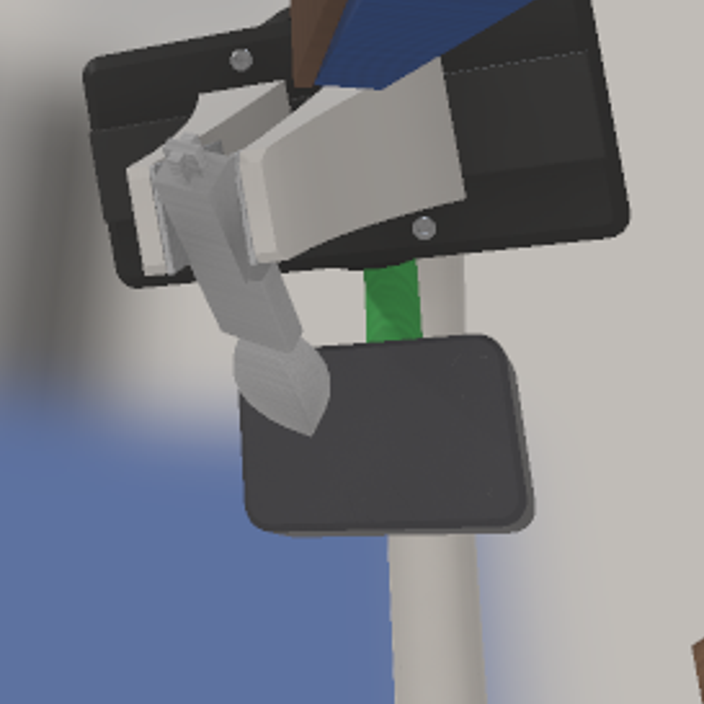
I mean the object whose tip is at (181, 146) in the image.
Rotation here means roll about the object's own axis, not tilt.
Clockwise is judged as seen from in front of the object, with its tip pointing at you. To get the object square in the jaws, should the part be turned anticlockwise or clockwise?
anticlockwise
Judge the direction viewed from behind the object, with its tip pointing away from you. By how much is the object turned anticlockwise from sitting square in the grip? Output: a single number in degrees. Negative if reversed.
24
